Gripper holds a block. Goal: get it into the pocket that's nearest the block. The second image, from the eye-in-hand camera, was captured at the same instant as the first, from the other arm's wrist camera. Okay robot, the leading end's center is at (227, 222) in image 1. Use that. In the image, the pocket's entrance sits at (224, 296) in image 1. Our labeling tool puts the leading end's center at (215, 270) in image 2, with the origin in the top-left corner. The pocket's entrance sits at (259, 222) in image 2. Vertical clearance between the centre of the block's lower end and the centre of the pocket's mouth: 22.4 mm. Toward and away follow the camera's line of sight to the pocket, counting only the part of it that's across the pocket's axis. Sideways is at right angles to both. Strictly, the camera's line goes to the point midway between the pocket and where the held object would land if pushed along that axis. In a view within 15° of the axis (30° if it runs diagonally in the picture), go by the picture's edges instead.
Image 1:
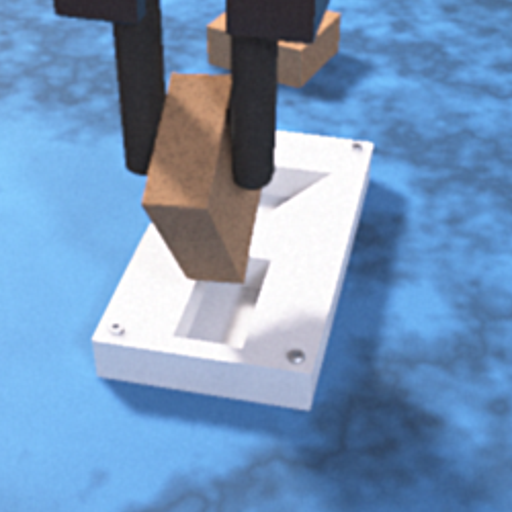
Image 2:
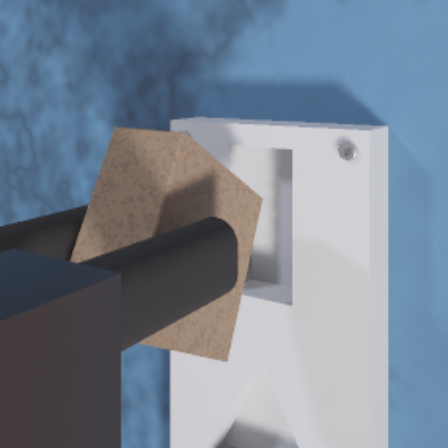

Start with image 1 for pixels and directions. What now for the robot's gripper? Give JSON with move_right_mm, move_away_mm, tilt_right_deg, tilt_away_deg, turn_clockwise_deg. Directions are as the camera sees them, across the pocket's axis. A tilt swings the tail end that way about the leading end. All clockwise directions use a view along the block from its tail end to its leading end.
{"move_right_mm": -1.4, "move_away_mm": -7.2, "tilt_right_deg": 12, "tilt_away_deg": 26, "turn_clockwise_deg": 0}
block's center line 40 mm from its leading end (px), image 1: (193, 149)
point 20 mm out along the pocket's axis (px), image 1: (223, 243)
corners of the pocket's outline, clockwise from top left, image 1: (208, 250), (272, 259), (242, 347), (171, 337)
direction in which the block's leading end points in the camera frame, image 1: [0.18, 0.34, 0.92]
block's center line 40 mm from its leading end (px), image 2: (133, 229)
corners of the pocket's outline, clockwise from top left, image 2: (228, 144), (292, 149), (292, 306), (228, 291)
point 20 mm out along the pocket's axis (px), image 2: (219, 239)
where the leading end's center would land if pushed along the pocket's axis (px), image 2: (260, 248)
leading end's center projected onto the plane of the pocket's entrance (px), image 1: (228, 281)
